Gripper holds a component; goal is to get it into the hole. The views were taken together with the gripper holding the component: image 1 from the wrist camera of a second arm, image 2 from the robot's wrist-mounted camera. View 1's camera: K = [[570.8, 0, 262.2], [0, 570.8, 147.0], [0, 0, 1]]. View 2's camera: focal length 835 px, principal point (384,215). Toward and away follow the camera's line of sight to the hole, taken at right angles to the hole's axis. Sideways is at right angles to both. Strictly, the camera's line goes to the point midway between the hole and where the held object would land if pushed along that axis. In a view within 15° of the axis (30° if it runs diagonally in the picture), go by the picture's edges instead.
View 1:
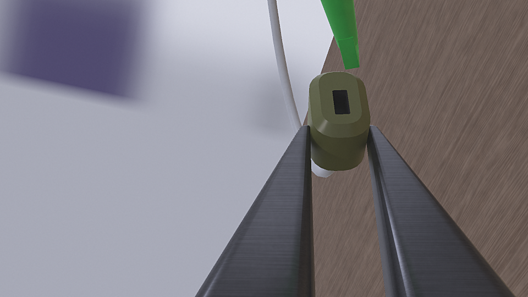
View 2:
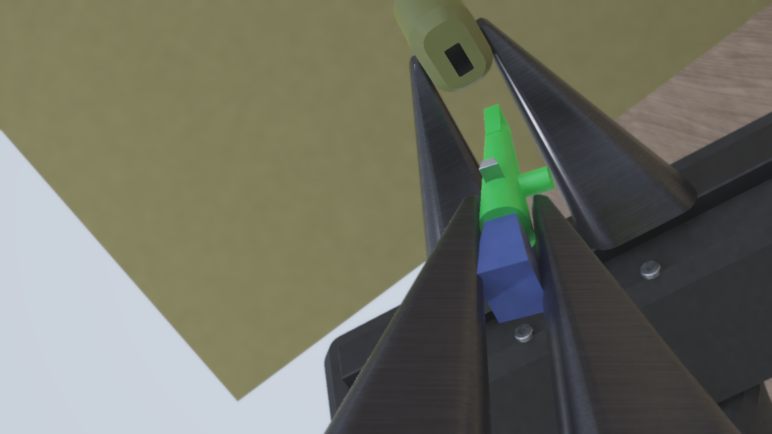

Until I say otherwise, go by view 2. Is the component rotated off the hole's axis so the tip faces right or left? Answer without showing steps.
Right
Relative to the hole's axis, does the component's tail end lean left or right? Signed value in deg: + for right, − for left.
-15
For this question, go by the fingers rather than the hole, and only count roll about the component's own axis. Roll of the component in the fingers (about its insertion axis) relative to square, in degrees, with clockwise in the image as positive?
-22°
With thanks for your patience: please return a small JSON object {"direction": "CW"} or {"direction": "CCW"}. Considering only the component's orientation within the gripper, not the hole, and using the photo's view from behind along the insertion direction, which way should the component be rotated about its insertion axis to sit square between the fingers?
{"direction": "CW"}
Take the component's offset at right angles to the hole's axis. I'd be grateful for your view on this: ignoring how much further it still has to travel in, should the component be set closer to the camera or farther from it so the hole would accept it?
closer
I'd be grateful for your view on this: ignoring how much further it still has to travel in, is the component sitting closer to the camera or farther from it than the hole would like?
farther
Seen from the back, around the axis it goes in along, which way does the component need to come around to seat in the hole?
Counterclockwise
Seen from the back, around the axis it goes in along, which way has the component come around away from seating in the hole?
Clockwise
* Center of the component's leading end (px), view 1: (352,57)
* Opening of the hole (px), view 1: (341,101)
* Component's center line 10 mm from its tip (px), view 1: (342,19)
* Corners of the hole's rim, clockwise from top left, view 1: (332,90), (346,89), (350,113), (335,114)
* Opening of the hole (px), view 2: (459,60)
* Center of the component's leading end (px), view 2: (497,119)
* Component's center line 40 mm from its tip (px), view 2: (511,274)
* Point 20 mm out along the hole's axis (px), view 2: (490,113)
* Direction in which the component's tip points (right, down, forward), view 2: [0.04, -0.69, 0.72]
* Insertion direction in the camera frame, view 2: [-0.22, -0.63, 0.74]
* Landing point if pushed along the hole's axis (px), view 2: (469,71)
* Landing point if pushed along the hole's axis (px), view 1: (344,113)
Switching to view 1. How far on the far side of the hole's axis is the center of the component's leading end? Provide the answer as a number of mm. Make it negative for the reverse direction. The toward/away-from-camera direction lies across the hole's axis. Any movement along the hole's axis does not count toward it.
-3.5
